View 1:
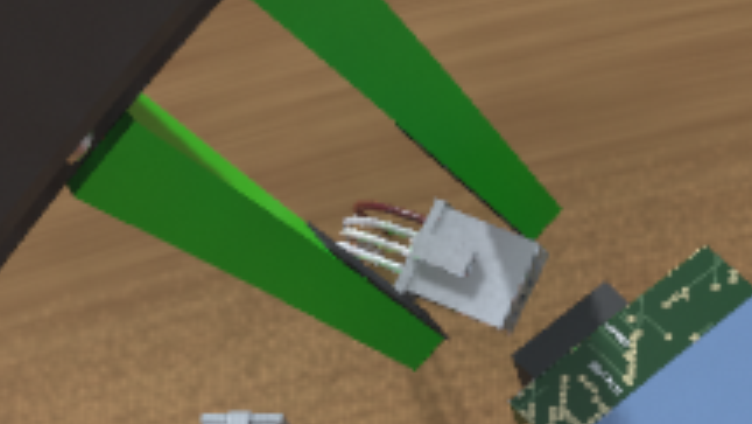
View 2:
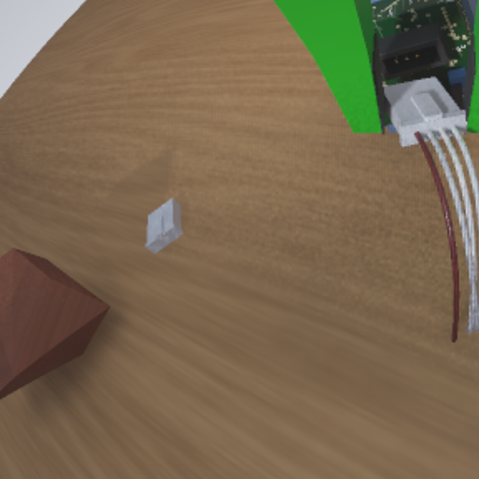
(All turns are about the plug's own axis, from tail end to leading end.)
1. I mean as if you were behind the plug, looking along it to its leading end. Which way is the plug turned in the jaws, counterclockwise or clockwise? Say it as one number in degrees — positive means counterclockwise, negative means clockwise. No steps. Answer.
1
